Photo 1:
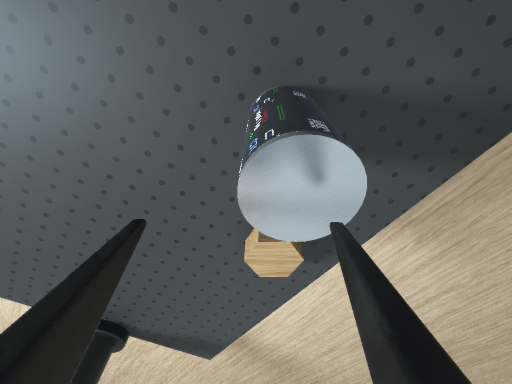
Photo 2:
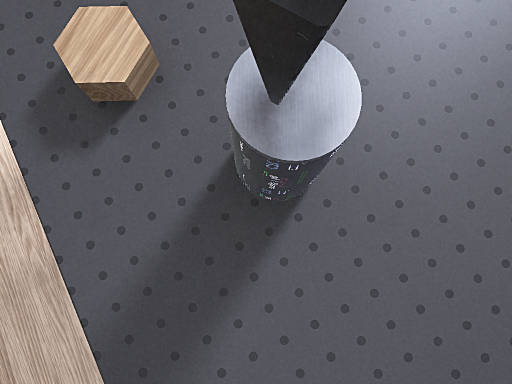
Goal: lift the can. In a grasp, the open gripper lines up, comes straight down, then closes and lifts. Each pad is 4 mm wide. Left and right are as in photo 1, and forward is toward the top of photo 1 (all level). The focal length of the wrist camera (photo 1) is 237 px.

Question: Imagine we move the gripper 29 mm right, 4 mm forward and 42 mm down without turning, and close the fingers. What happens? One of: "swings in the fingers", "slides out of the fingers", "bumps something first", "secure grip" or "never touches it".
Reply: secure grip

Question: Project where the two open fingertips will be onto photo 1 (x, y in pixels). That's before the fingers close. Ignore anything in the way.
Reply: (221, 171) and (363, 173)

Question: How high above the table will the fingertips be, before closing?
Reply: 98 mm

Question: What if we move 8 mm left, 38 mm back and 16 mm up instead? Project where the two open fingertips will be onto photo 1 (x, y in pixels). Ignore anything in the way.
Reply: (136, 300) and (307, 304)

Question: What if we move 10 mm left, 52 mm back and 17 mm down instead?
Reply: (161, 266) and (293, 268)
